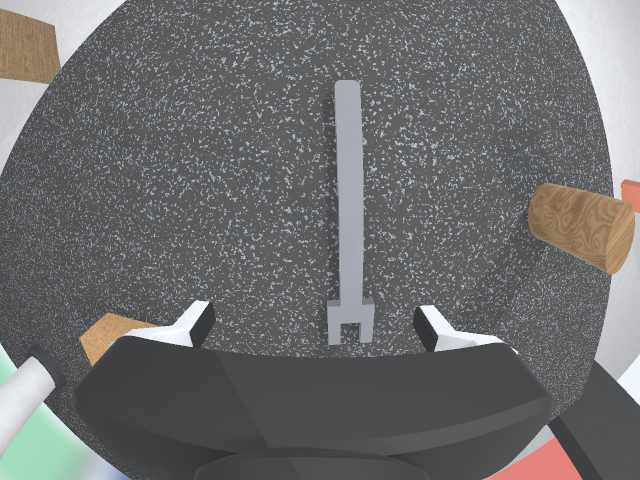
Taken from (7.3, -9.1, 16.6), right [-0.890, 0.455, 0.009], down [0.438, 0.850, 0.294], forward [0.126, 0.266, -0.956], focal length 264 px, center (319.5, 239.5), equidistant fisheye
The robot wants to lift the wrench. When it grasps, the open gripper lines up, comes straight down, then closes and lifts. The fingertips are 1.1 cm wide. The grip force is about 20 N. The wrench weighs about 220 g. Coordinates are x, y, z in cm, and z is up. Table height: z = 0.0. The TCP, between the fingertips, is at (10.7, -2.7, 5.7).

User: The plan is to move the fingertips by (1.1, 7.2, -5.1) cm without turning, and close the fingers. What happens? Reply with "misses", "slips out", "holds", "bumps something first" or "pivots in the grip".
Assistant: misses

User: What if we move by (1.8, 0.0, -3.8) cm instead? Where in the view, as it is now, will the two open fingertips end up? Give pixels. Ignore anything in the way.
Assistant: (214, 290) and (369, 294)

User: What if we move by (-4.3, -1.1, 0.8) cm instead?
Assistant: (270, 265) and (487, 265)

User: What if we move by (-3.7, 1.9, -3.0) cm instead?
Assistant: (298, 286) and (456, 284)

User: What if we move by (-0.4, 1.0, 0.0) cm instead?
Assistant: (232, 323) and (426, 325)

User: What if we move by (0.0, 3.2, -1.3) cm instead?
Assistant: (253, 341) and (421, 340)

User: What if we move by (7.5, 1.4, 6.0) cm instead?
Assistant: (104, 428) and (292, 475)

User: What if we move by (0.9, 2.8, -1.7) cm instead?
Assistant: (238, 336) and (403, 338)
